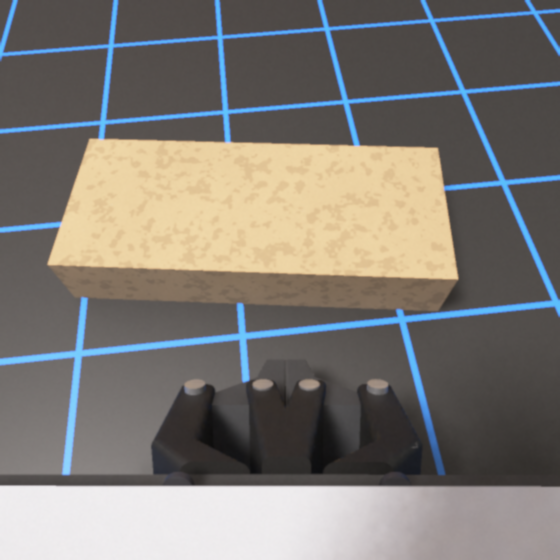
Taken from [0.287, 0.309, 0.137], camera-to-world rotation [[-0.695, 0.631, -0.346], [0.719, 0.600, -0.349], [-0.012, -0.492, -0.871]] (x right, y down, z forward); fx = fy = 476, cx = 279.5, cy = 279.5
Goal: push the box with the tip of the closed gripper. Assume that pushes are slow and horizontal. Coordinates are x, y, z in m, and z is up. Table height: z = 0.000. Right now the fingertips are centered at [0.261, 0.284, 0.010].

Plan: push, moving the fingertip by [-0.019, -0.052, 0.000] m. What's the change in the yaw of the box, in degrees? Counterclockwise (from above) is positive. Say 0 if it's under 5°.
-21

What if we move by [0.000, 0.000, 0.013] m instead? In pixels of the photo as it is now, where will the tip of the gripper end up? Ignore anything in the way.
[286, 379]
